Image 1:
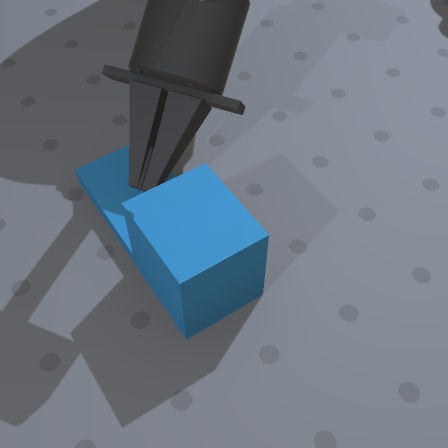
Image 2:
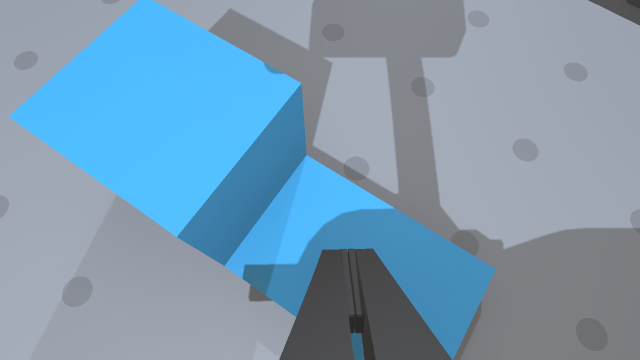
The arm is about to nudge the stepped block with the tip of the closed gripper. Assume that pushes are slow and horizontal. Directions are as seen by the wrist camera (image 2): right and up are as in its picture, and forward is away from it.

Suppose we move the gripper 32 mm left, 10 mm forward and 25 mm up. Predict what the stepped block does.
It slides along with almost no turn.

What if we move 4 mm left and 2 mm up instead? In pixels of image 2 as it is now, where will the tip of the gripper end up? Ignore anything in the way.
(334, 251)

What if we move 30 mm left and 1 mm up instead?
(259, 252)
